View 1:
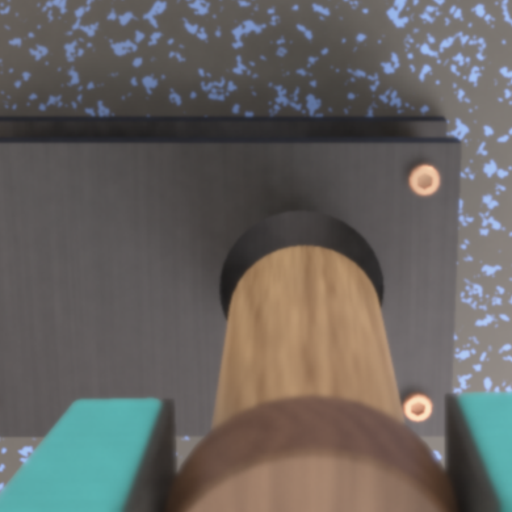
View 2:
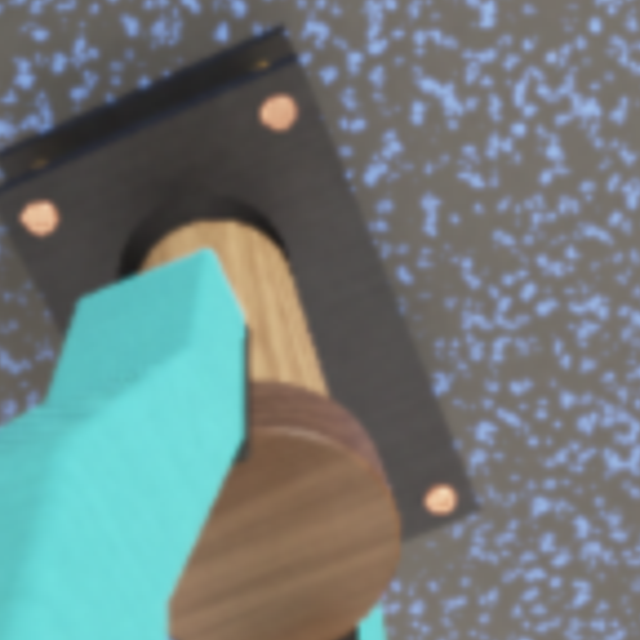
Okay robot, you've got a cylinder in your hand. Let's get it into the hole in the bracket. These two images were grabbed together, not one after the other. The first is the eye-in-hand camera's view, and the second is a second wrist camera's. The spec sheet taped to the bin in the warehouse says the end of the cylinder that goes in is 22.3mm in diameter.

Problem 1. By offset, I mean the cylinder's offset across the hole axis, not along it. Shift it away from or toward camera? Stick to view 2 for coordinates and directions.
Away

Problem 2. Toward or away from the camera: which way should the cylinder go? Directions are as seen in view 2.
Away from the camera

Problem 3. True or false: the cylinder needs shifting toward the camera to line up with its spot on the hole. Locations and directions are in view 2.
False

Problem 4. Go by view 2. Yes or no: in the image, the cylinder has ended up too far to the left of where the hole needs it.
No
